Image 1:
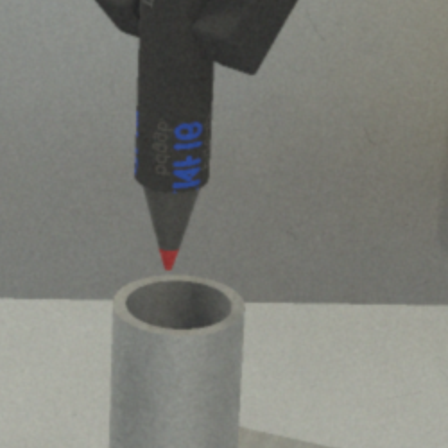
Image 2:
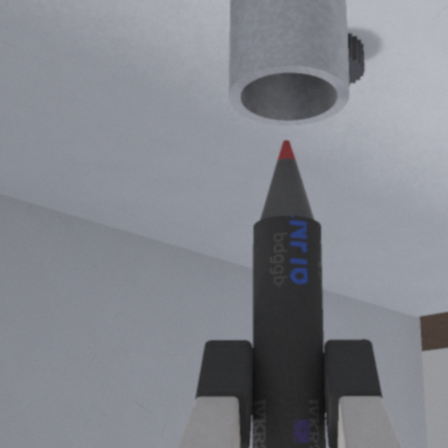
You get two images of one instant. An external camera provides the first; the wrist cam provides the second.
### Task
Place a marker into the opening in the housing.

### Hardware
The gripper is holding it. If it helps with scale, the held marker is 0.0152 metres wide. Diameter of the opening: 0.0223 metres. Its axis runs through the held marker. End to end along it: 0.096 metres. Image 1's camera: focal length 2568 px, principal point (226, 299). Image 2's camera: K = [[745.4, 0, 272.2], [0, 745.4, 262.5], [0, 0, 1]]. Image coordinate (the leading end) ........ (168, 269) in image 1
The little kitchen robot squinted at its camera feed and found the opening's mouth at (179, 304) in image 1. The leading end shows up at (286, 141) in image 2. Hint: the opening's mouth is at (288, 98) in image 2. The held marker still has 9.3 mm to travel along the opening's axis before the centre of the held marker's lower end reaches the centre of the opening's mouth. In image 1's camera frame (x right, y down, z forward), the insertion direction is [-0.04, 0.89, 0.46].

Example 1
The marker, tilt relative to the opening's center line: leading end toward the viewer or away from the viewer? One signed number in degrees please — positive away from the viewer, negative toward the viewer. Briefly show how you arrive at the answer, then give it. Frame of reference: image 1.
Leading end at (168, 269)
50 mm back along its center line: (177, 43)
If it were straight, that would be at (176, 42)
The difference has a component of 0.1 px toward the viewer
At about 1.87 px/mm, that's 0.1 / 1.87 = 0.1 mm
Its rear end leans asin(0.1 / 50) = 0° that way
=> 0

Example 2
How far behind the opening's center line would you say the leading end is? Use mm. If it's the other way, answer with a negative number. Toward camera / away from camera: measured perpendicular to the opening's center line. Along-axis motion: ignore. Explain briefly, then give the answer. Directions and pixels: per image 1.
Image 1: leading end at (168, 269), opening at (179, 304)
Image 2: leading end at (286, 141), opening at (288, 98)
Let g be the gap along the axis, d the offset away from image 1's camera, and s the offset to the right in image 1
s ≈ -2.5 mm
In image 1 it looks 7.3 mm out along the axis: 0.89 g + 0.46 d = 7.3
In image 2 it looks 9.7 mm out along the axis: 0.88 g - 0.38 d - 0.29 s = 9.7
Solving: g = 9.3 mm, d = -2.1 mm
=> -2.1
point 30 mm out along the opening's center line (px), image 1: (184, 173)
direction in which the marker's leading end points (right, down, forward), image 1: [-0.05, 0.89, 0.46]
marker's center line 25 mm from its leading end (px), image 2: (287, 244)
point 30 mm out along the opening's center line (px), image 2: (290, 221)
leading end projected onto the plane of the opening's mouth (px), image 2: (286, 105)
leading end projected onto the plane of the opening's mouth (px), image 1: (166, 309)

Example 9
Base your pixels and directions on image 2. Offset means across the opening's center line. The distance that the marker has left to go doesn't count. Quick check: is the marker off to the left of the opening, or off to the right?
It's off to the left.

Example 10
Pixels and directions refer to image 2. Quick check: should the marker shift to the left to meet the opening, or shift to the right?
It should shift to the right.
